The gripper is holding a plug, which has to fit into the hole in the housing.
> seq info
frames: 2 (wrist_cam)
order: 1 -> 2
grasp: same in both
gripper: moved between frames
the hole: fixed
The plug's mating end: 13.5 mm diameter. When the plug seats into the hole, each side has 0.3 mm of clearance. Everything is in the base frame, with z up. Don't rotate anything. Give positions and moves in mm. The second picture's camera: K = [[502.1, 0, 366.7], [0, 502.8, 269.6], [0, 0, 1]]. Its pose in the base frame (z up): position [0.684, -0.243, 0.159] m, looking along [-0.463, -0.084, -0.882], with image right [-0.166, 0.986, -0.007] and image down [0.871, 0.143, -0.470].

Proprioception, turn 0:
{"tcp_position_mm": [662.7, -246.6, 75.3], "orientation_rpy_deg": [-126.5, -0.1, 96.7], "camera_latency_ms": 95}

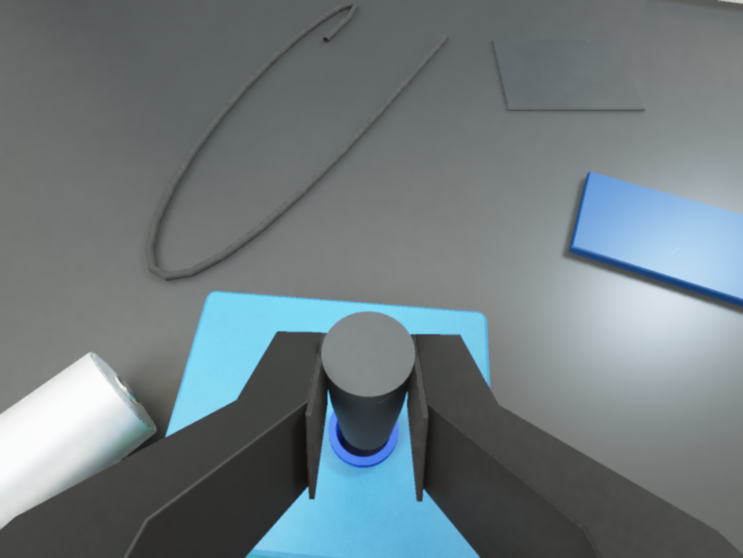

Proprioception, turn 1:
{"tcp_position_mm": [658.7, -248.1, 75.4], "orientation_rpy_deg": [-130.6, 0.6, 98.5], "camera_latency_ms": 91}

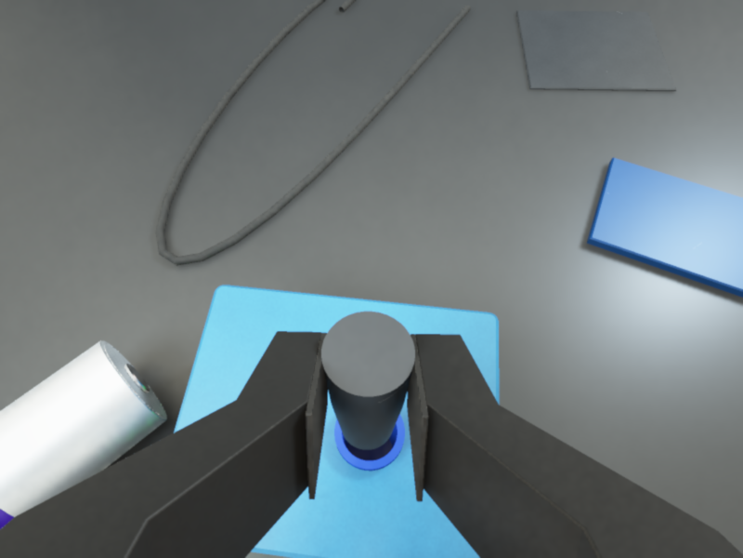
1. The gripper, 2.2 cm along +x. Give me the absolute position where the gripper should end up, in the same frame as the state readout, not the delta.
[680.7, -248.1, 75.4]
